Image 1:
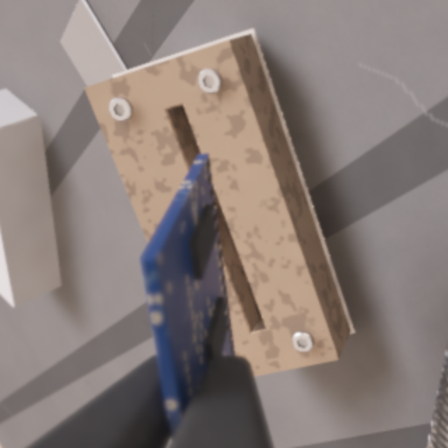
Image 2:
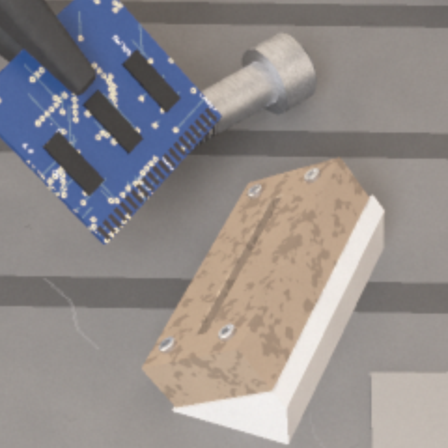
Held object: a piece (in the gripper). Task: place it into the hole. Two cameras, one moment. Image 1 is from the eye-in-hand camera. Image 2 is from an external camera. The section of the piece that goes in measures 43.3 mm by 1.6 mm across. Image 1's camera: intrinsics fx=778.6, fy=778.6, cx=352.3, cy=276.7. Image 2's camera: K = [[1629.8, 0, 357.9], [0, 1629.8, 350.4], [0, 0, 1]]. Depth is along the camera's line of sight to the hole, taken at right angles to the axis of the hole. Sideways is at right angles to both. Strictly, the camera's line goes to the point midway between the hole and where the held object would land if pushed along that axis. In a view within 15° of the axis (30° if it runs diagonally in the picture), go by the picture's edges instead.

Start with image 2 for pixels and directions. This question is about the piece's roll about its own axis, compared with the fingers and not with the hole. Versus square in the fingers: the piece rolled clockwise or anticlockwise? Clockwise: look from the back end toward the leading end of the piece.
Anticlockwise
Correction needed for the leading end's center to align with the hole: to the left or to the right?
Right
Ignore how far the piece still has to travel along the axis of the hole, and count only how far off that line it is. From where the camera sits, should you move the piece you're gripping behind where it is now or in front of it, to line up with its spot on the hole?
In front
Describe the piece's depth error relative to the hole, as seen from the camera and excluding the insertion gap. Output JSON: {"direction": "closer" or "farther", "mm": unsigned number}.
{"direction": "farther", "mm": 8.7}
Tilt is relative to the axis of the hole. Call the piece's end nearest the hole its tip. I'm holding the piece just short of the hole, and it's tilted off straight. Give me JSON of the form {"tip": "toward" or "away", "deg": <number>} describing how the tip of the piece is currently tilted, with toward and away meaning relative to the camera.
{"tip": "toward", "deg": 11.7}
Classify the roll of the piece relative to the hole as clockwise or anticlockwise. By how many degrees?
Clockwise, 14.3°
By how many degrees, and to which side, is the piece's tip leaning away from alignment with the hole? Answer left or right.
4.1 degrees, right
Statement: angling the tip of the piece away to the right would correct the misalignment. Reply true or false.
false
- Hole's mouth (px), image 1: (218, 224)
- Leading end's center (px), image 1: (221, 287)
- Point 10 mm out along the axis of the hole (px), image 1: (199, 242)
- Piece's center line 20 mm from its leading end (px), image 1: (205, 347)
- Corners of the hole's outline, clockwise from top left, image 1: (166, 109), (182, 104), (266, 329), (251, 332)
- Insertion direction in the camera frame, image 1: [0.17, -0.37, 0.91]
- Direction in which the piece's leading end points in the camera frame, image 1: [-0.04, -0.39, 0.92]
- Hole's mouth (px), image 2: (240, 262)
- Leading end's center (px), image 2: (164, 179)
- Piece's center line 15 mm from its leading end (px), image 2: (118, 129)
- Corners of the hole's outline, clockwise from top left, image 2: (271, 198), (281, 195), (206, 332), (195, 334)
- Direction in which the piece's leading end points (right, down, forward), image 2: [0.64, 0.70, 0.33]
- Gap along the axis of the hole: 23.6 mm
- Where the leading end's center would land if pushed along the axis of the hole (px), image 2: (224, 254)
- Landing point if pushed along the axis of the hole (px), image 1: (263, 239)
